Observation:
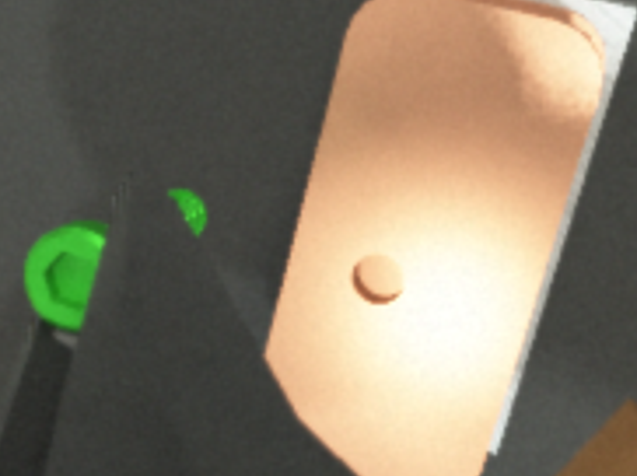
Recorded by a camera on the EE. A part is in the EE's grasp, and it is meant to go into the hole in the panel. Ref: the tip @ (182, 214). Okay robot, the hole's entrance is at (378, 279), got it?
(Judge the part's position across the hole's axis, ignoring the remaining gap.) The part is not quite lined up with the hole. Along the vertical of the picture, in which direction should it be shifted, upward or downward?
Downward

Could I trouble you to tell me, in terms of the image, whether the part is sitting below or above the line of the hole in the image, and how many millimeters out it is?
Above, 15.6 mm
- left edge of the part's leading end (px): (158, 212)
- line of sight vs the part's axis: 17.4°

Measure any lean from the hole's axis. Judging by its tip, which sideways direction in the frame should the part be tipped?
Right
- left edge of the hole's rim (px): (351, 276)
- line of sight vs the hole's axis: 18.1°

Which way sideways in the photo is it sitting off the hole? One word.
left

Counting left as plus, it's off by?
25.0 mm
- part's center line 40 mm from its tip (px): (98, 264)

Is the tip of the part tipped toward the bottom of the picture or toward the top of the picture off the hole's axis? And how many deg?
down, 3.4°

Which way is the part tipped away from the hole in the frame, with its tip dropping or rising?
dropping
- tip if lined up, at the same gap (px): (341, 332)
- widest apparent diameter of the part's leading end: 50 px
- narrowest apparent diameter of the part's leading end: 47 px
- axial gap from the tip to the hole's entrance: 30.4 mm
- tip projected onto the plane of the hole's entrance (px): (238, 178)
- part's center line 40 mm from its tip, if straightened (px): (78, 280)
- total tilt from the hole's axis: 5.1°
